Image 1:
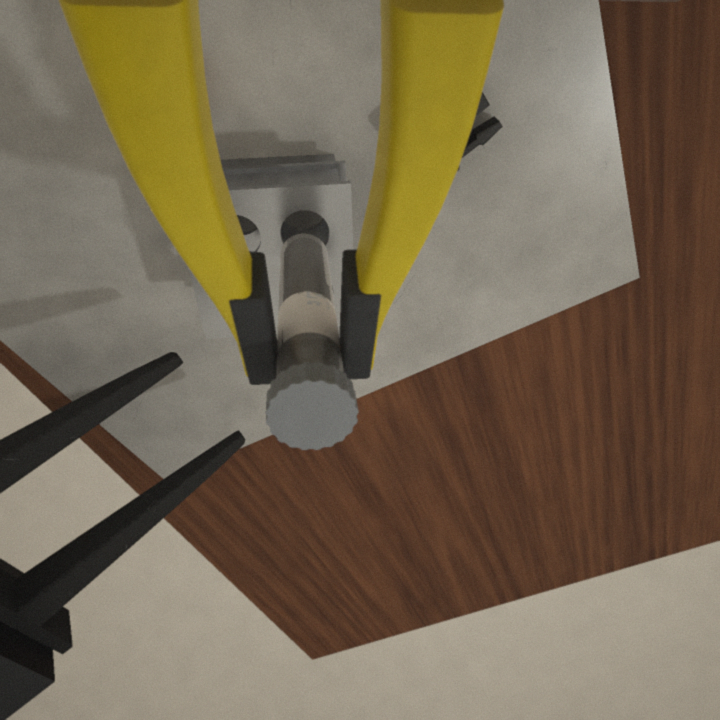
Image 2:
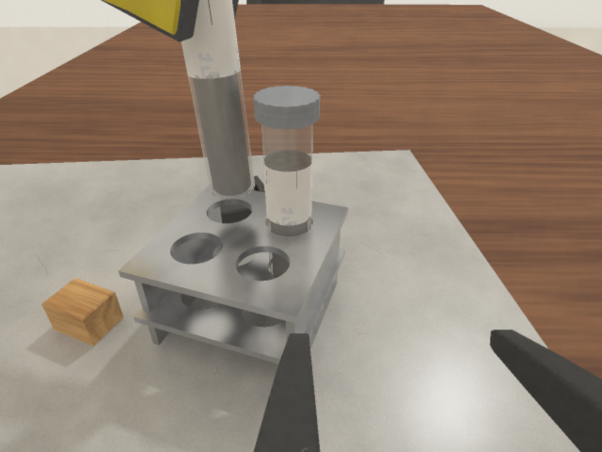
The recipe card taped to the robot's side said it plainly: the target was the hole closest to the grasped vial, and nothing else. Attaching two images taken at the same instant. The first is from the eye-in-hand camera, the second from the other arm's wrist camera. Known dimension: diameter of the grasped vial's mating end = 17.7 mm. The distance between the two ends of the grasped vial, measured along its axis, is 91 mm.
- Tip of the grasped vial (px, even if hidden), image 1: (304, 254)
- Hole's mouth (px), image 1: (305, 233)
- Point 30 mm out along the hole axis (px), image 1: (307, 271)
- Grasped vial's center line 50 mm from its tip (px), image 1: (307, 325)
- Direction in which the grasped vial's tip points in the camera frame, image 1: [-0.12, -0.57, 0.81]
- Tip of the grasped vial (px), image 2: (232, 189)
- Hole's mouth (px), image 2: (229, 210)
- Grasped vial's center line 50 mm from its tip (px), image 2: (211, 56)
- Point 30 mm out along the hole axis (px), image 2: (221, 143)
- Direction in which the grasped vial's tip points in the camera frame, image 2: [0.05, 0.83, 0.56]
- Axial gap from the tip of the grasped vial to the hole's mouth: 11.4 mm
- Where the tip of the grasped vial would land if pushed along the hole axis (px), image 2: (235, 213)
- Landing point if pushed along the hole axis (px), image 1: (303, 241)

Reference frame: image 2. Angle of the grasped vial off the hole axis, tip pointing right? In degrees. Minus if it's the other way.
3

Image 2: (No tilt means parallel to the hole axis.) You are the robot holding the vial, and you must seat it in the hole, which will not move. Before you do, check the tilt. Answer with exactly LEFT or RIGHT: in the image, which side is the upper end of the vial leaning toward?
LEFT

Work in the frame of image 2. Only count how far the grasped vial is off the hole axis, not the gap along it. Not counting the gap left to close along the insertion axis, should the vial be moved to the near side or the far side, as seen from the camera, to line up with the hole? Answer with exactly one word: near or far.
far

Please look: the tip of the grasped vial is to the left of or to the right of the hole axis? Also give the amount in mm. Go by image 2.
Right, 2.2 mm

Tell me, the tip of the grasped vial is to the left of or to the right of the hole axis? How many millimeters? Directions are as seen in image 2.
Right, 2.2 mm

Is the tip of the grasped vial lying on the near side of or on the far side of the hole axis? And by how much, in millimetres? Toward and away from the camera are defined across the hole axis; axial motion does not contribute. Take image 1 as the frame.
Far side, 3.2 mm
